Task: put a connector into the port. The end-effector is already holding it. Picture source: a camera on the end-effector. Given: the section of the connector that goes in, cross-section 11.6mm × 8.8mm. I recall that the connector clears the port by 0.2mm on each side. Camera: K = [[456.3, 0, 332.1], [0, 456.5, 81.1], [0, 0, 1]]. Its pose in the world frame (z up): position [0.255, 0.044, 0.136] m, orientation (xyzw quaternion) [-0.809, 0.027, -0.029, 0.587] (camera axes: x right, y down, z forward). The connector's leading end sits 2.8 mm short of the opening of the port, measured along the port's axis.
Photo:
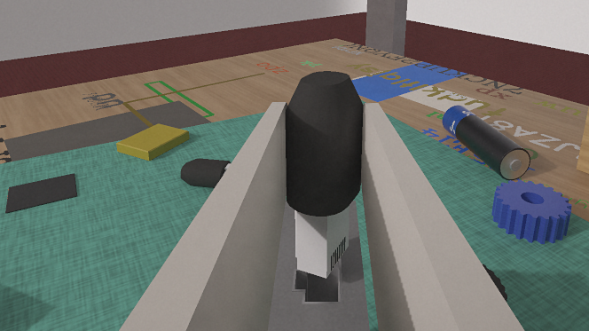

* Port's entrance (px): (322, 279)
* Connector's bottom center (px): (323, 258)
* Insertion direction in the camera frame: [-0.01, 0.95, 0.31]
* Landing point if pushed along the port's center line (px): (323, 269)
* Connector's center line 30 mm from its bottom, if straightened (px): (325, 129)
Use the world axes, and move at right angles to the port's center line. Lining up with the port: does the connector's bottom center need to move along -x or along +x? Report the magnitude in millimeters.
0 mm
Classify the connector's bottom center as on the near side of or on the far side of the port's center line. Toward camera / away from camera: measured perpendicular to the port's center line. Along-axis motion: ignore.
Far side
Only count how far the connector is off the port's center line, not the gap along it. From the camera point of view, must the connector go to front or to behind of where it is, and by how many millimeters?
To front, 3 mm
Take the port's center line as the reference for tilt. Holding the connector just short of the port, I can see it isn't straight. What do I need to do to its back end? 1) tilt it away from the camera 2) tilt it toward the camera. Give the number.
2
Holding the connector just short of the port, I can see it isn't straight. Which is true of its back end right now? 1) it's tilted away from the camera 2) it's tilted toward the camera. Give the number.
1
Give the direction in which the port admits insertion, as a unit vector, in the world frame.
[0.00, 0.00, -1.00]
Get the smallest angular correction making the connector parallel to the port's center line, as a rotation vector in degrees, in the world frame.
[3, 0, 0]
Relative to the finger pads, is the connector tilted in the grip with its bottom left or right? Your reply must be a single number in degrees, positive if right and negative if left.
0
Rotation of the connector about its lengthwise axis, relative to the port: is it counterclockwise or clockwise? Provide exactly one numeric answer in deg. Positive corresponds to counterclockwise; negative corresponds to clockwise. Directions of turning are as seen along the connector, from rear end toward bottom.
-25
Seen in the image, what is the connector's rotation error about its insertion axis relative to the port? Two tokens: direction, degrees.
clockwise 25
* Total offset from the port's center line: 3 mm
